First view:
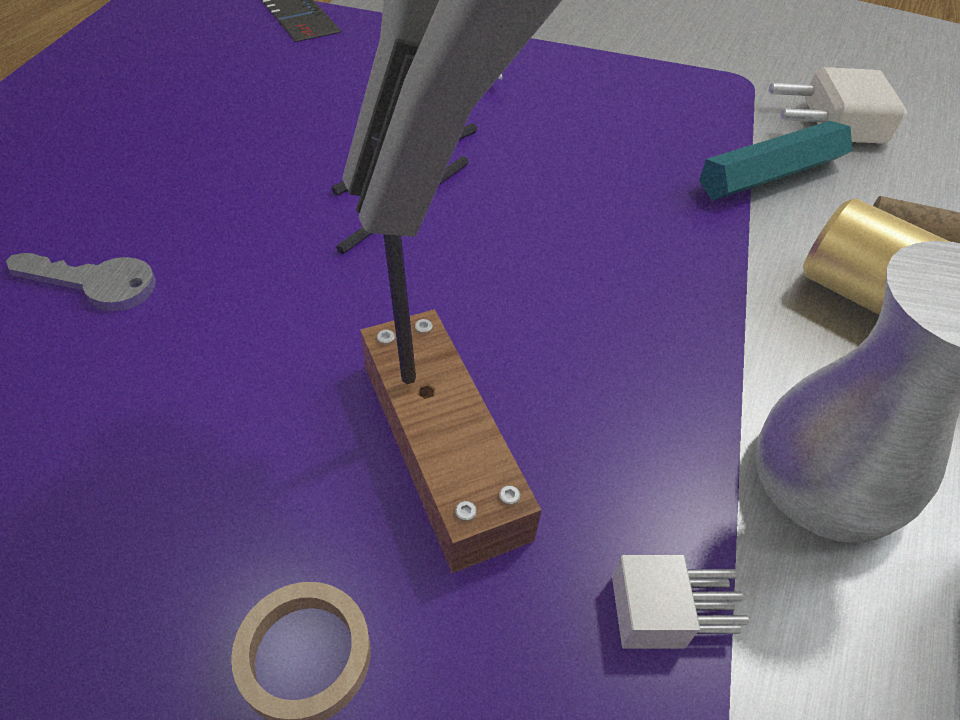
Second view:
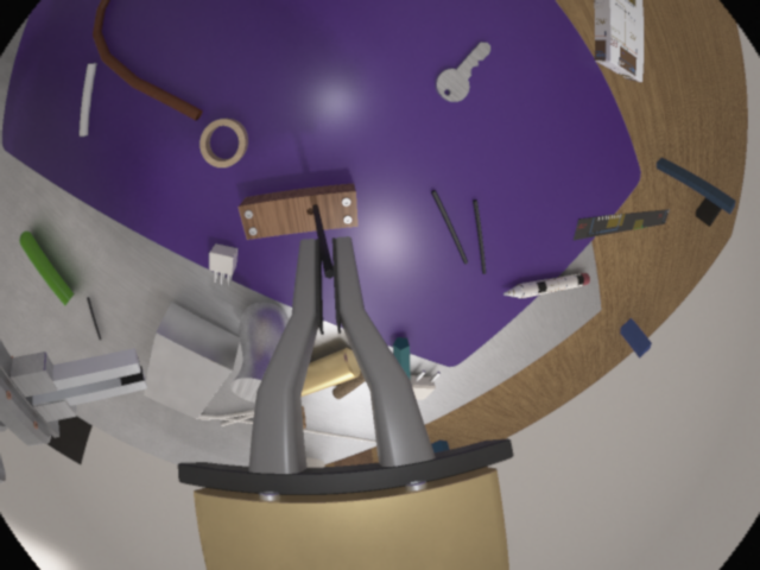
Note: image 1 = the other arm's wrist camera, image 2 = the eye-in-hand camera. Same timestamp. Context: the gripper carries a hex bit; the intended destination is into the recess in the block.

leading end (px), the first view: (409, 379)
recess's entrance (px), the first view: (426, 391)
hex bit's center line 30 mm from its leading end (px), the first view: (397, 282)
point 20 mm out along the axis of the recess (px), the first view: (425, 337)
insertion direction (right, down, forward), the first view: [-0.04, 0.64, 0.77]
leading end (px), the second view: (315, 206)
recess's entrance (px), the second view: (310, 211)
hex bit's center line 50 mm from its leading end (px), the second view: (325, 253)
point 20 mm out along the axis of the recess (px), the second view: (307, 227)
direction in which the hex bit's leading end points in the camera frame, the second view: [-0.27, -0.59, 0.76]
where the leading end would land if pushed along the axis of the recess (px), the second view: (315, 205)
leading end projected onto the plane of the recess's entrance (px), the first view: (409, 385)
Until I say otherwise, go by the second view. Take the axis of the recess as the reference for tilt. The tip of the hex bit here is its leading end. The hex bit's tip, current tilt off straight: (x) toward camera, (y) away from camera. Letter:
y
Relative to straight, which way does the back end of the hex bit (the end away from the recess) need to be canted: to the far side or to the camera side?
Far side
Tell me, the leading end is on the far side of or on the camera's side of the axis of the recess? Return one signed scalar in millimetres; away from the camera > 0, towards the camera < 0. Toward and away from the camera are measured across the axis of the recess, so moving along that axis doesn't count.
-4
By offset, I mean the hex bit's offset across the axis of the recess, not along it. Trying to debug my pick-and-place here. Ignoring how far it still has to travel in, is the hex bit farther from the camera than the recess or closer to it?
Closer
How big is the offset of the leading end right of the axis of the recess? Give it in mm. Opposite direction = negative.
2
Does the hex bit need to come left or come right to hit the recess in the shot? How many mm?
Left, 2 mm
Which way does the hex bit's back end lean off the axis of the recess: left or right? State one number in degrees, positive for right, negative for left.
7
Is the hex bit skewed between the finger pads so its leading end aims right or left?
left
